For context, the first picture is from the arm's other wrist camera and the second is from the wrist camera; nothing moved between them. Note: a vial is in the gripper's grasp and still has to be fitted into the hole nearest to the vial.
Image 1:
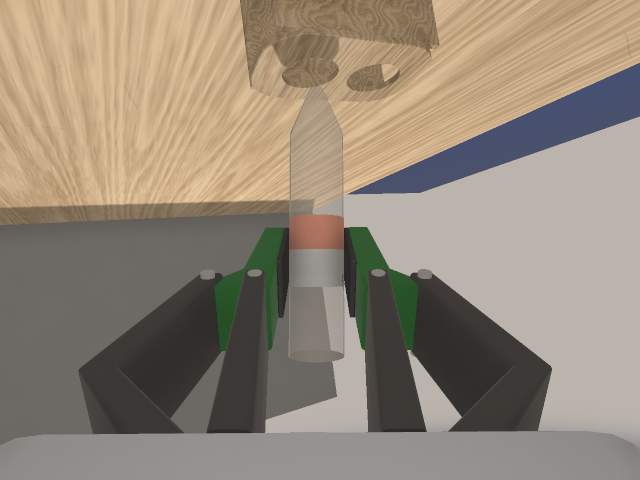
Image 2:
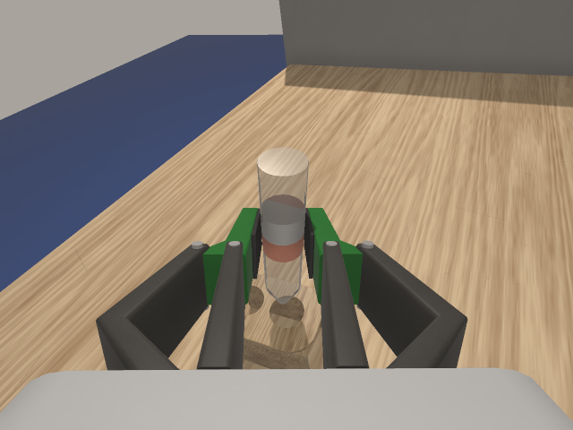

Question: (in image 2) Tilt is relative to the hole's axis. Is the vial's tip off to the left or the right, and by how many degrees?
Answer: The left, 7°
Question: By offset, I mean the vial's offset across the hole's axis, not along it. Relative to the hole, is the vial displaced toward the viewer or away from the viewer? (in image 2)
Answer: Away from the viewer
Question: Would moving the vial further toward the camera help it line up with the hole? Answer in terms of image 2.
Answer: Yes
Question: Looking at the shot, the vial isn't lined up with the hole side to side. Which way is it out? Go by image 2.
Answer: Left
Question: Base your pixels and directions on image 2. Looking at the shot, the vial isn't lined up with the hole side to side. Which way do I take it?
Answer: Right
